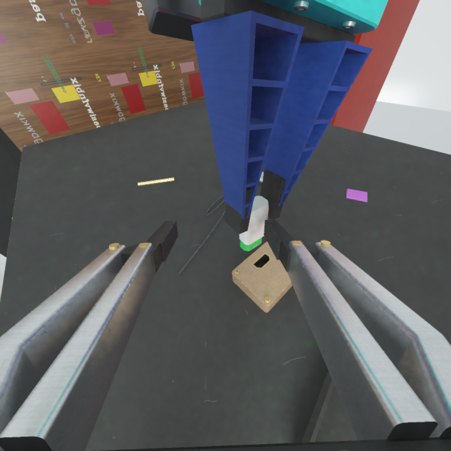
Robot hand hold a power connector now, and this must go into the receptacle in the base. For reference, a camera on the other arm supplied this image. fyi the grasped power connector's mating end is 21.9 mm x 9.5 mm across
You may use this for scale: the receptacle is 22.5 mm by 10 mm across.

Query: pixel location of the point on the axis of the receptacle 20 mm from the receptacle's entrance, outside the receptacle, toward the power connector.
[263, 251]
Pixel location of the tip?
[252, 244]
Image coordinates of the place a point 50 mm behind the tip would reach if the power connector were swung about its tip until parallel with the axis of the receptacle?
[253, 205]
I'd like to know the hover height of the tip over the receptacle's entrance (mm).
52.8 mm
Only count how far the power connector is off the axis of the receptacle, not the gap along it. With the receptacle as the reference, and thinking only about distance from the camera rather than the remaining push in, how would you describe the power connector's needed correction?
Further from the camera
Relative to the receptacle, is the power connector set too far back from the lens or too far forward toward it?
Too far forward toward the lens, 16.7 mm.
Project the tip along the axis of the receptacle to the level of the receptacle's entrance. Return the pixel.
[250, 272]
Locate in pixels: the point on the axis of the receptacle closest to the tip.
[266, 233]
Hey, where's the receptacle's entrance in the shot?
[262, 261]
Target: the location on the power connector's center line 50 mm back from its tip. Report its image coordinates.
[253, 205]
